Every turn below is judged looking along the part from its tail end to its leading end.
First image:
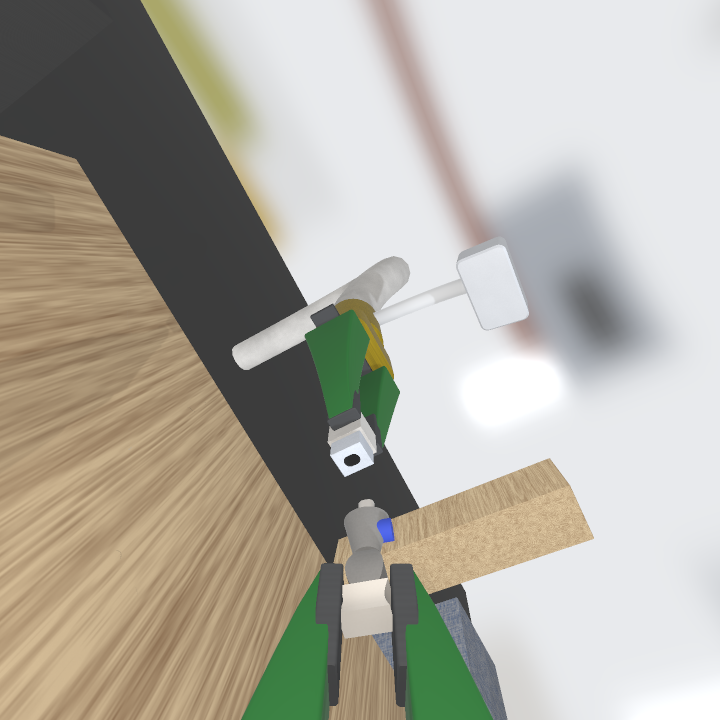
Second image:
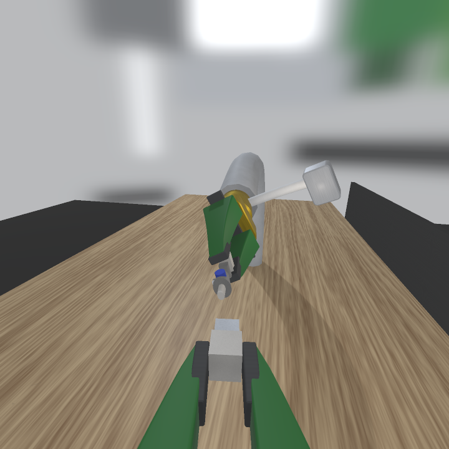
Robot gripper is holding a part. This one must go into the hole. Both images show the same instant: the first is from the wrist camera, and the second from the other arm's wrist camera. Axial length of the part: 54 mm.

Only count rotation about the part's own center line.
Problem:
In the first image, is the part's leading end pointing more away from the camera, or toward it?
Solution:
Away

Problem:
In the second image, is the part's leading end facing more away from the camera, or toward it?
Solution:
Toward

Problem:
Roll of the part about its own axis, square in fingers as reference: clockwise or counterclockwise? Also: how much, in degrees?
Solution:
13° counterclockwise
